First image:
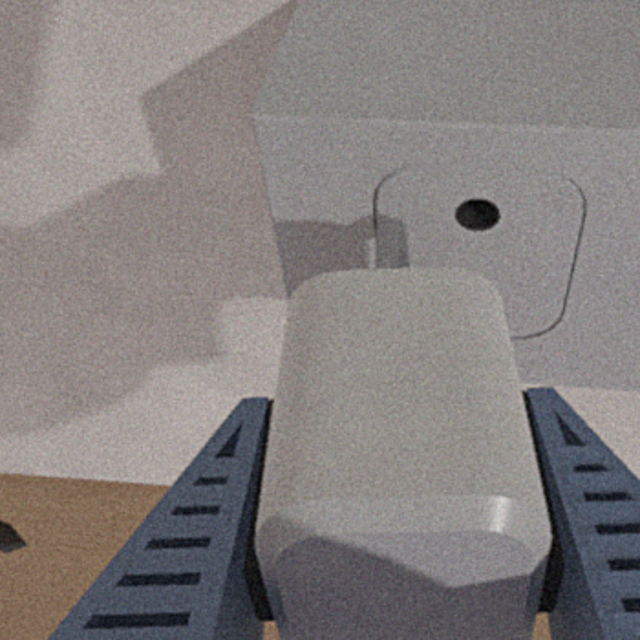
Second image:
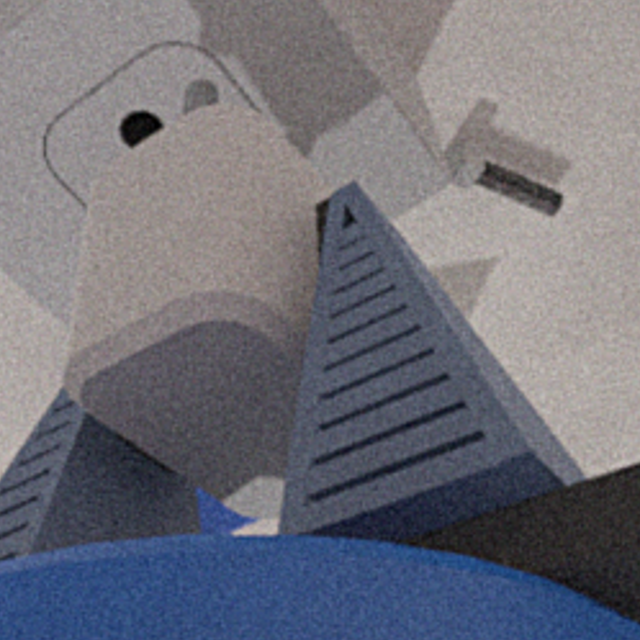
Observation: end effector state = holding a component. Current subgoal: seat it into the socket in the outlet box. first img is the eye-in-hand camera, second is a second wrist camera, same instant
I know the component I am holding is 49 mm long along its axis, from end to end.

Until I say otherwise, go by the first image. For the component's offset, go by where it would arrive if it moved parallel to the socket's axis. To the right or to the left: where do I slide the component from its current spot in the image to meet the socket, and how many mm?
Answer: To the right, 12 mm
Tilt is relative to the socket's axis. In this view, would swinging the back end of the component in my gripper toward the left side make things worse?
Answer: No
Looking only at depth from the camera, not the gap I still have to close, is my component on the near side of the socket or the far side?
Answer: It's on the far side.
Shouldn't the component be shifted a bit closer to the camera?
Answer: Yes
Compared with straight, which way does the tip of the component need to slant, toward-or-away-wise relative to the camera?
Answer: Toward the camera
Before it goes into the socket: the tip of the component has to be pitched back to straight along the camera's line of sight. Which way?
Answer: Toward the lens
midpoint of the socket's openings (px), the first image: (473, 261)
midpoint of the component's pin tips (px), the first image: (393, 277)
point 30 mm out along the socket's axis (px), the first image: (469, 446)
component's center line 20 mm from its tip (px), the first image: (397, 383)
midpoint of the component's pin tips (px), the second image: (246, 136)
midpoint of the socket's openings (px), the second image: (184, 177)
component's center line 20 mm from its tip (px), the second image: (245, 239)
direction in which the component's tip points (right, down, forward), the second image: [0.02, -0.77, 0.64]
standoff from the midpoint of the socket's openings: 3 mm
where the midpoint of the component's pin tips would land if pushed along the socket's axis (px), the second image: (245, 125)
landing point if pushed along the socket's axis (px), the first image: (395, 262)
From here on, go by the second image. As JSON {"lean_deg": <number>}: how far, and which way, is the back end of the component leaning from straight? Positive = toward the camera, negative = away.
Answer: {"lean_deg": -10}
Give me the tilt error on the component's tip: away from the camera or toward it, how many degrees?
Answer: Toward the camera, 10°
